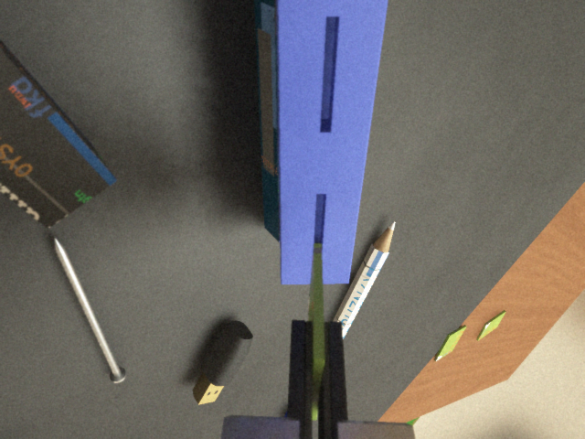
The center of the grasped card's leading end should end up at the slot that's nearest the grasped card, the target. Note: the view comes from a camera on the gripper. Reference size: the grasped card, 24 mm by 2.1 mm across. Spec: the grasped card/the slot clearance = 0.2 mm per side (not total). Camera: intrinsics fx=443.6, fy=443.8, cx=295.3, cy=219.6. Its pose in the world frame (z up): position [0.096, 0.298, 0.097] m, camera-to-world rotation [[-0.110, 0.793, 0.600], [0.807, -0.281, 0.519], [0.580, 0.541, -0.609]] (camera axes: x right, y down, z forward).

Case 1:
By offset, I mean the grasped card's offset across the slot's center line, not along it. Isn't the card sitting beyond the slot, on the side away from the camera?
Yes
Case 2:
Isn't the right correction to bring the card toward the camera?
Yes
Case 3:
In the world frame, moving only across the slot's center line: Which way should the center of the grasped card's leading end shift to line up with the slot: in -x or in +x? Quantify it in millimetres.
7.3 mm -x
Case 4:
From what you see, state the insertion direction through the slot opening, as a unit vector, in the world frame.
[-0.07, 0.55, -0.83]
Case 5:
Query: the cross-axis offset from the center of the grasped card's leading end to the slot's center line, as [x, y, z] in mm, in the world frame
[-7.3, 0.4, 0.9]
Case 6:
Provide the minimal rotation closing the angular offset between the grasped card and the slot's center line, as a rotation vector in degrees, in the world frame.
[-4, 0, 1]
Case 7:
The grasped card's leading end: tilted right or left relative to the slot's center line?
Right
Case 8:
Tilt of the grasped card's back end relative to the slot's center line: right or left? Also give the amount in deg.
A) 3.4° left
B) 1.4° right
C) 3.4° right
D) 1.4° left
A
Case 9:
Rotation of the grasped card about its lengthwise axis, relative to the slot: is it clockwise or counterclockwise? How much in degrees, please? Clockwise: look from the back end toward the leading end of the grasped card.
1.3° clockwise
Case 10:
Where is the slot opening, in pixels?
[319, 230]
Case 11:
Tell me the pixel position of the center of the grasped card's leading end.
[314, 276]
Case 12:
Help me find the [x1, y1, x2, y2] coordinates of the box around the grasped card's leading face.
[308, 242, 322, 306]
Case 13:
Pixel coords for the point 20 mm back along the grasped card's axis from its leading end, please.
[314, 342]
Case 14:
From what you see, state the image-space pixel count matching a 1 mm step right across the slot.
3.8
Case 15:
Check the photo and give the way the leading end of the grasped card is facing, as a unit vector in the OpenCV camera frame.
[0.03, -0.64, 0.77]
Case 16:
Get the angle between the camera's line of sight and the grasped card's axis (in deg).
47.2
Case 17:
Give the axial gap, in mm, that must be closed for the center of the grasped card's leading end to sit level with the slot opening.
10.0 mm
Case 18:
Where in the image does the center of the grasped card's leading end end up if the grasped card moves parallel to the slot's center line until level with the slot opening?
[312, 249]
